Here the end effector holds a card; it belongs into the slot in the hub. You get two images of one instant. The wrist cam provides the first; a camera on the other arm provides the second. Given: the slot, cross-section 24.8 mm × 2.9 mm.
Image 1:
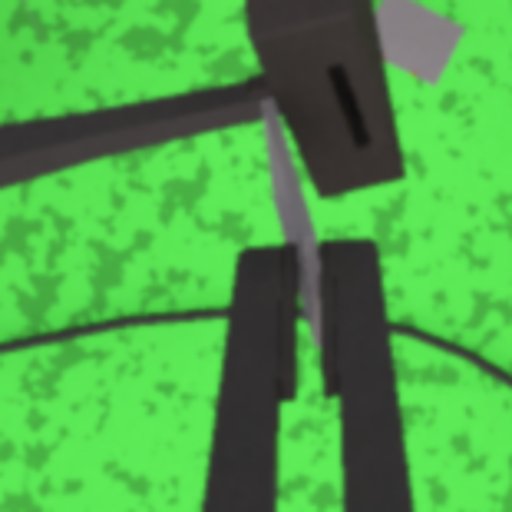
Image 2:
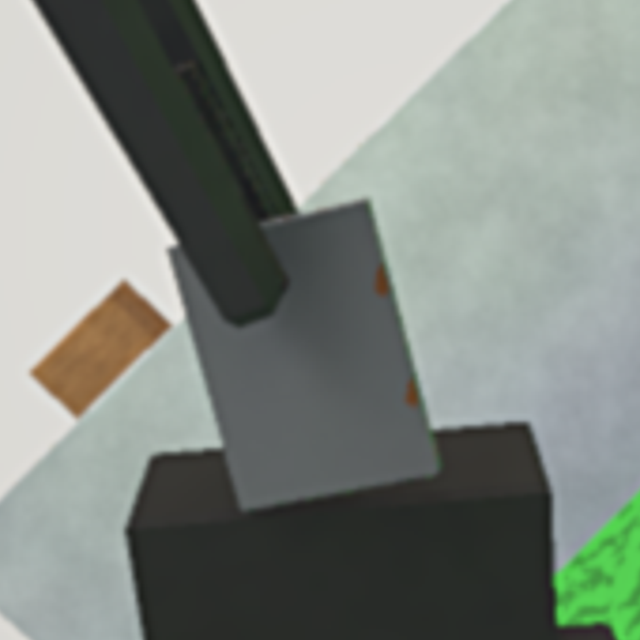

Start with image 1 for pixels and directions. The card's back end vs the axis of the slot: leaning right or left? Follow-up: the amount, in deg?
9° right
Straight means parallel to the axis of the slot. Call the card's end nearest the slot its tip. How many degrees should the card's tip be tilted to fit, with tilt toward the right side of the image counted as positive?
9°
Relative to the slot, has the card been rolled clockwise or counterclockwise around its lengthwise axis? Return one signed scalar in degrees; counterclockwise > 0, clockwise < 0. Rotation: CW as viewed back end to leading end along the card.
-12
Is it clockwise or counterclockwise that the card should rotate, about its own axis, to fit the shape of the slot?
Counterclockwise
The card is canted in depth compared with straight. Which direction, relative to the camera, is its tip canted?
Away from the camera
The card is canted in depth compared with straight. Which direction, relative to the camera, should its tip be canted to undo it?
Toward the camera
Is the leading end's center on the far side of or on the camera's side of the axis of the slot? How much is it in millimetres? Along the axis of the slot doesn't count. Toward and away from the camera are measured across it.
4.2 mm to the far side
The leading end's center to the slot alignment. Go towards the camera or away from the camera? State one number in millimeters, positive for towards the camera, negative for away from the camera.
+4.2
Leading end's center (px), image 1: (273, 150)
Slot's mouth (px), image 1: (350, 109)
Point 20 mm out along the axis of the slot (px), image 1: (365, 209)
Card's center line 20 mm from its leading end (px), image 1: (298, 235)
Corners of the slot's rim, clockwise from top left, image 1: (326, 68), (343, 64), (371, 146), (356, 150)
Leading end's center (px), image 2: (340, 490)
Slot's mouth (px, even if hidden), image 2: (330, 455)
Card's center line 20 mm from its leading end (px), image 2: (294, 324)
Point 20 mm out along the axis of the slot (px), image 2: (315, 309)
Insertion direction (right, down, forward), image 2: [0.07, 0.95, 0.30]
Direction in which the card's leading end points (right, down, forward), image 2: [0.25, 0.96, 0.12]
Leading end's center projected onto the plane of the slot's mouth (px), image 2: (343, 516)
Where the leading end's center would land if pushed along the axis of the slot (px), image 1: (271, 134)
